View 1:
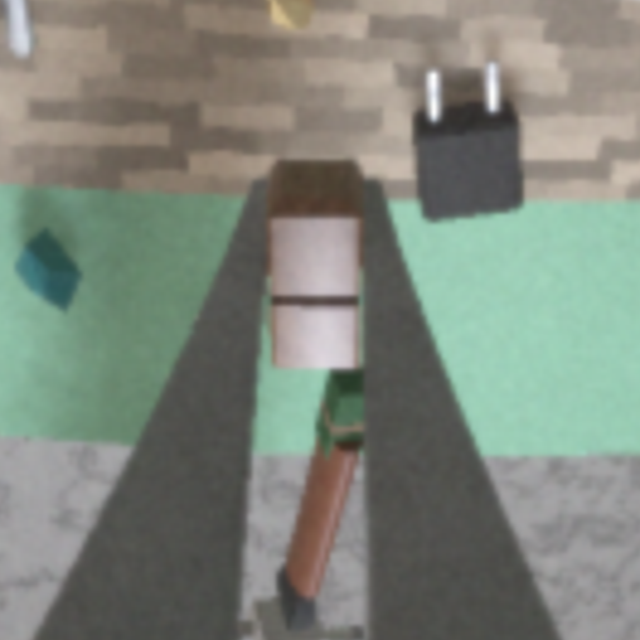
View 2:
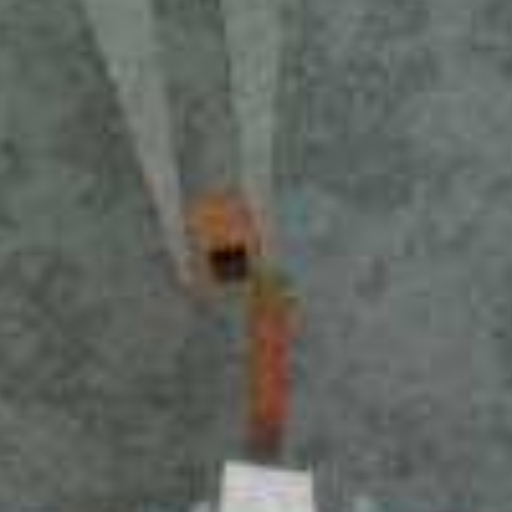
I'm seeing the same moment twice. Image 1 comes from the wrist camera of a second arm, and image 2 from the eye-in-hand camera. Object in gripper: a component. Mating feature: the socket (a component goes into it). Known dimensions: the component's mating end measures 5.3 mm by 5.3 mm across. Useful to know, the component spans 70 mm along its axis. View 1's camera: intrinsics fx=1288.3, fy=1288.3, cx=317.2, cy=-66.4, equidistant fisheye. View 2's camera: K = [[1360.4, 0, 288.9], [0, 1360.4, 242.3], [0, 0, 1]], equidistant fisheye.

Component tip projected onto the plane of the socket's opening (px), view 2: (260,270)
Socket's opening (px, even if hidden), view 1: (317,341)
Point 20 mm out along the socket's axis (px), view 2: (246,313)
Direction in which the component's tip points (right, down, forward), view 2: [0.00, -0.40, 0.92]
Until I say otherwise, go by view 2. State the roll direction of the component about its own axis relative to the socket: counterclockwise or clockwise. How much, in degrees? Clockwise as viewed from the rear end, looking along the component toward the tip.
Hard to tell from this view: probably between 43 degrees clockwise and 4 degrees clockwise. I'd look again from closer, or from another side.
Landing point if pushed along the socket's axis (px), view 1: (355,331)
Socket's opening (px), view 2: (229,264)
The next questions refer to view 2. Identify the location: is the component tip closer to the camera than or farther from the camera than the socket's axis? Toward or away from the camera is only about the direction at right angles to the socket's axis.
Farther
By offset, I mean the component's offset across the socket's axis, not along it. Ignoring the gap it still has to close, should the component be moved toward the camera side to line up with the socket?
Yes
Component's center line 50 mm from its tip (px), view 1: (295,598)
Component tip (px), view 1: (355,380)
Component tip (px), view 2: (267,289)
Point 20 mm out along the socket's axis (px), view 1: (318,454)
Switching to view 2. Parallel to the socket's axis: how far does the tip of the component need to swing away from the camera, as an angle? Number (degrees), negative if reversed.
1
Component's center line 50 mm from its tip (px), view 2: (262,471)
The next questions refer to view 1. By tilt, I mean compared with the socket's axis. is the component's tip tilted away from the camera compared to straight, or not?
no
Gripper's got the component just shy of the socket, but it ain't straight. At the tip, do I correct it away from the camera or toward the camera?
Away
